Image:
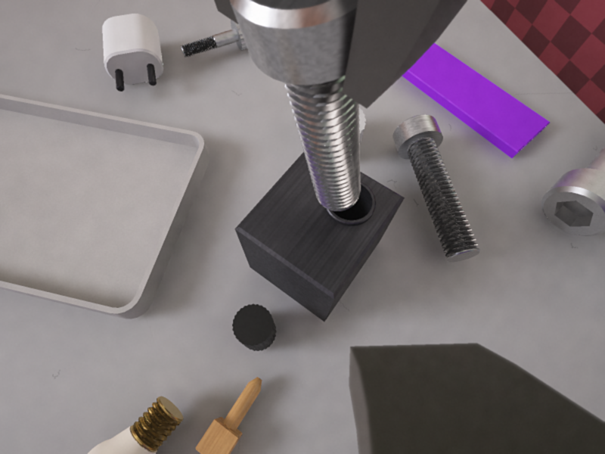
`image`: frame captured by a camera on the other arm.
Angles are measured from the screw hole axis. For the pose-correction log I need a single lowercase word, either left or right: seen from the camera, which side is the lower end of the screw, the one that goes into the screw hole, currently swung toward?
right
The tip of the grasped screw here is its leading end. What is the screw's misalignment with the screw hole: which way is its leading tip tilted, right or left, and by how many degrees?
Right, 9 degrees
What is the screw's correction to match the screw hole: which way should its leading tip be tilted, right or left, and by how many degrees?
Left, 9 degrees
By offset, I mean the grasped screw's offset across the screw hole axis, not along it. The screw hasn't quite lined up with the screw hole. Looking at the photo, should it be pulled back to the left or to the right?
It should be pulled back to the right.
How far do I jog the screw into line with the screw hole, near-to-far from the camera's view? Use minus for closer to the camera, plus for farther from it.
+3.9 mm
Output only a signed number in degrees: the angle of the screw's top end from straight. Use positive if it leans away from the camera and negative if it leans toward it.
-6
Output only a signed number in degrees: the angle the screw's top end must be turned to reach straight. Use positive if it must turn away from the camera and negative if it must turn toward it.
6
